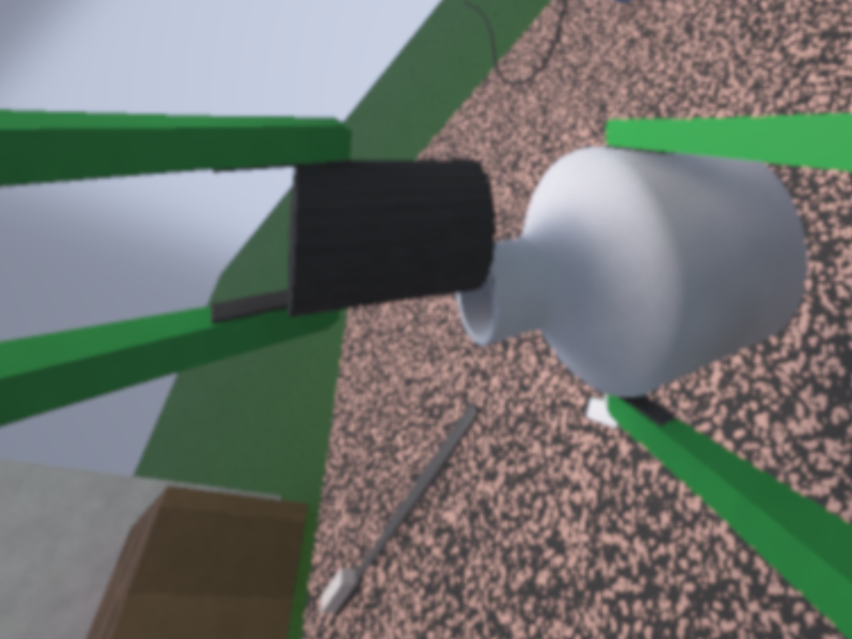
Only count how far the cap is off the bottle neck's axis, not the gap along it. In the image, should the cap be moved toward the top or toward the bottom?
Bottom

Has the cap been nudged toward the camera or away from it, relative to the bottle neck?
Toward it

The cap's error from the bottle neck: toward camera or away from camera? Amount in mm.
Toward camera, 8 mm.

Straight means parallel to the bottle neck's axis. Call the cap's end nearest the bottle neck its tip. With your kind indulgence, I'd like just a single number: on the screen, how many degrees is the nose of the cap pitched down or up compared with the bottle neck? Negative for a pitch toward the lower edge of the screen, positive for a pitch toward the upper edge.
-4°

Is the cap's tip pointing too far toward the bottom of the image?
Yes

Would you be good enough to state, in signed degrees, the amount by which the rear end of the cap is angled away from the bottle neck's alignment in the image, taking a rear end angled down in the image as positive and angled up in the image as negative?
-4°

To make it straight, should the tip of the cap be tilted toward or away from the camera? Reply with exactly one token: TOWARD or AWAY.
AWAY

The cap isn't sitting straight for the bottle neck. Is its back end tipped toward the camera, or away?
Away

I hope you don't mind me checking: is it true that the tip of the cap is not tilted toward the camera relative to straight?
No
